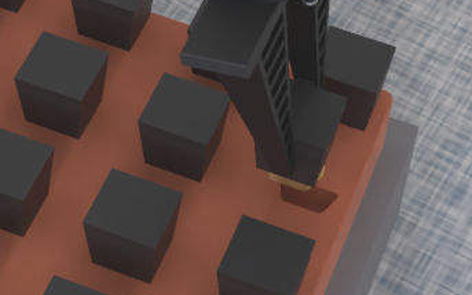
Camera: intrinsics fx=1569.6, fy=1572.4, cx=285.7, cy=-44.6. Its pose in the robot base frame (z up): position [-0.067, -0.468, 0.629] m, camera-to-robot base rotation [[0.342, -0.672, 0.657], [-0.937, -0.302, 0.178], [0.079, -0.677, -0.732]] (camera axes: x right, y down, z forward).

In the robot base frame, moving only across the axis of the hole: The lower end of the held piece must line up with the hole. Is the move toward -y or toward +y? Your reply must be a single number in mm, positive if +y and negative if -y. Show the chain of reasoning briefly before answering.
Move to the right ≈ 6.4 mm, along [0.22, -0.98, 0.00]
Move further from the camera ≈ -5.6 mm, along [0.98, 0.22, 0.00]
y: 6.4 × -0.98 + -5.6 × 0.22 = -7.5 mm
Answer: -7.5
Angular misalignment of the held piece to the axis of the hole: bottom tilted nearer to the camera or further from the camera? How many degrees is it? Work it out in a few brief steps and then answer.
If it were straight, the held piece would be seen about 35° from end-on
It's seen about 35° from end-on
Its rear end leans 35 - 35 = 0°
Answer: 0°
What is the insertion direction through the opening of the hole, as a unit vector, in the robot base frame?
[0.00, 0.00, -1.00]
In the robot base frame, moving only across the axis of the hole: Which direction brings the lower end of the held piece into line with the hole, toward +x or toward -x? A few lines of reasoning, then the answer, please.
Move to the right ≈ 6.4 mm, along [0.22, -0.98, 0.00]
Move further from the camera ≈ -5.6 mm, along [0.98, 0.22, 0.00]
x: 6.4 × 0.22 + -5.6 × 0.98 = -4.1 mm
Answer: -x
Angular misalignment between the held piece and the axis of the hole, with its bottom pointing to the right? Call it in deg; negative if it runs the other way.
0
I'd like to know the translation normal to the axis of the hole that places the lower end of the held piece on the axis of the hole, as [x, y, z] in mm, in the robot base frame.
[-4.0, -7.5, 0.0]
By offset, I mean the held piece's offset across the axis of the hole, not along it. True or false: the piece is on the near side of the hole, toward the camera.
False
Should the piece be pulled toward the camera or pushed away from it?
pulled
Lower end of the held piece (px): (291, 175)
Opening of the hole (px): (305, 195)
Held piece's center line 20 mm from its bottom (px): (296, 144)
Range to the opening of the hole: 61.2 cm
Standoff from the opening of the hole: 3.9 mm
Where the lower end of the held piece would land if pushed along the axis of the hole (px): (290, 181)
